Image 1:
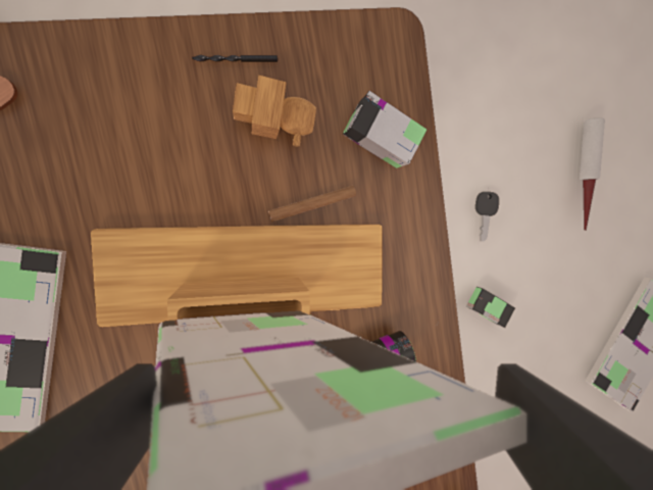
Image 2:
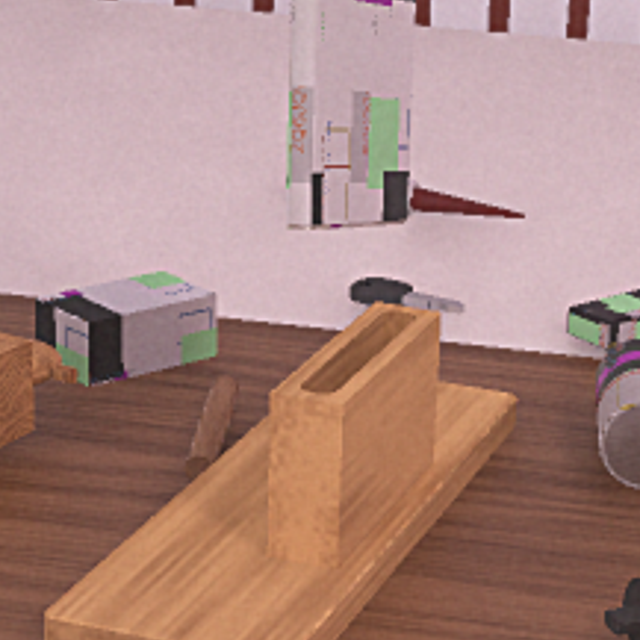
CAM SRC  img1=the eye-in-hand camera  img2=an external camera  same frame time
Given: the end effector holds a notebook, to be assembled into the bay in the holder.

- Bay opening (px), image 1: (242, 311)
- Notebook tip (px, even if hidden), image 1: (237, 322)
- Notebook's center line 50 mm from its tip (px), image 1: (270, 355)
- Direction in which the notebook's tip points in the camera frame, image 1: [-0.44, 0.01, 0.90]
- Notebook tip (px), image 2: (349, 226)
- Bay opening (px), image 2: (360, 350)
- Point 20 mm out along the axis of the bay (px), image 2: (363, 270)
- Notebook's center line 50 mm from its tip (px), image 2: (356, 7)
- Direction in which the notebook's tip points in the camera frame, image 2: [-0.05, 0.97, 0.23]
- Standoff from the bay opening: 30.6 mm
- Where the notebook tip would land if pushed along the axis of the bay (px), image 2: (345, 349)
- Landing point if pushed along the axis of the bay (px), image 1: (239, 305)
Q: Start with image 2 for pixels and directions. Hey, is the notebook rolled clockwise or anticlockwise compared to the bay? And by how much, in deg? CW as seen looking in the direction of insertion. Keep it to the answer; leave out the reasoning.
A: Clockwise, 3 degrees
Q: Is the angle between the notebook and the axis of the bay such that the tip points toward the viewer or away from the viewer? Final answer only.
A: Toward
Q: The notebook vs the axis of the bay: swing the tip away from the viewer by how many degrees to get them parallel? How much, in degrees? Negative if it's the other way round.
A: 14
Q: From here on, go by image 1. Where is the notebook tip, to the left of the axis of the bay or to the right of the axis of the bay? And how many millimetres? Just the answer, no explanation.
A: Left, 1.4 mm
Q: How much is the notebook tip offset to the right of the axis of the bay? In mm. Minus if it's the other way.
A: -1.4
